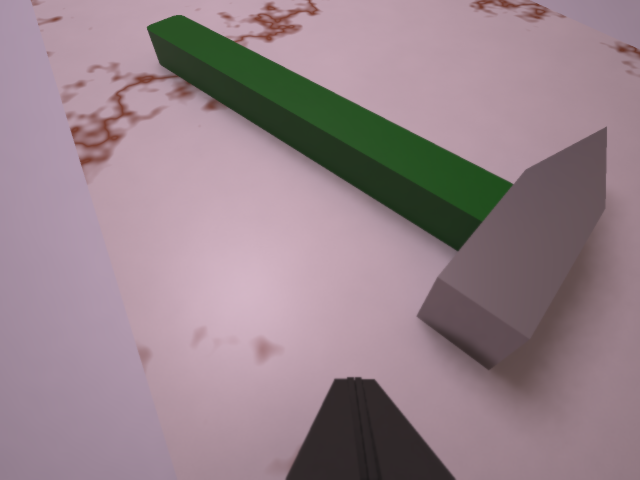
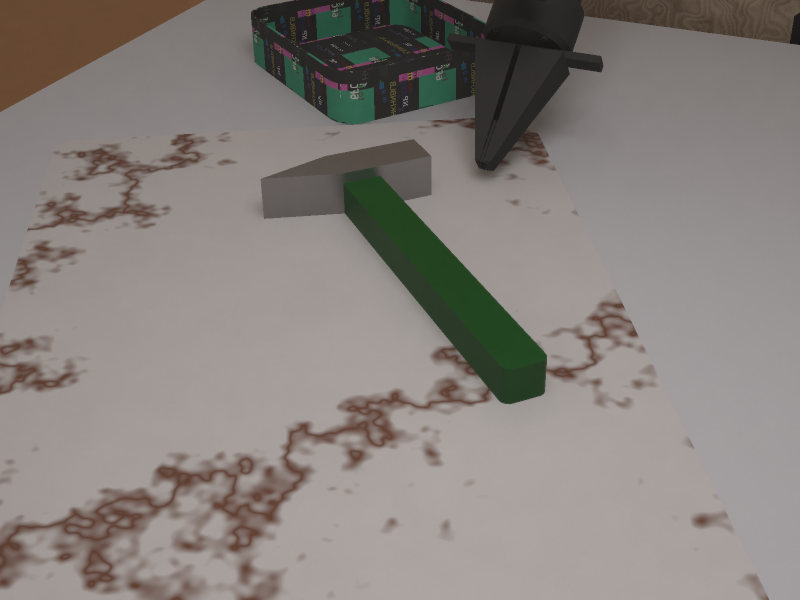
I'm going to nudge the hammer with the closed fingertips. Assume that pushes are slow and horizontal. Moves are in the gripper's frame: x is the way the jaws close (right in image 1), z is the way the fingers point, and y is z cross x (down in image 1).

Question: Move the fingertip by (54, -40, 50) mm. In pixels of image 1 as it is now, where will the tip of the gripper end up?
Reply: (485, 222)

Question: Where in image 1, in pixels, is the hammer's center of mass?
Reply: (487, 220)

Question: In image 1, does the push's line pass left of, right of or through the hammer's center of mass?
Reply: Through it

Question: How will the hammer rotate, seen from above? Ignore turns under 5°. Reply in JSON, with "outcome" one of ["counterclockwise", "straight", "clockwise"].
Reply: {"outcome": "straight"}

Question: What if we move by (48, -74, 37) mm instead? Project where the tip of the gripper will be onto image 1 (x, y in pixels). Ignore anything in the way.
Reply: (495, 131)
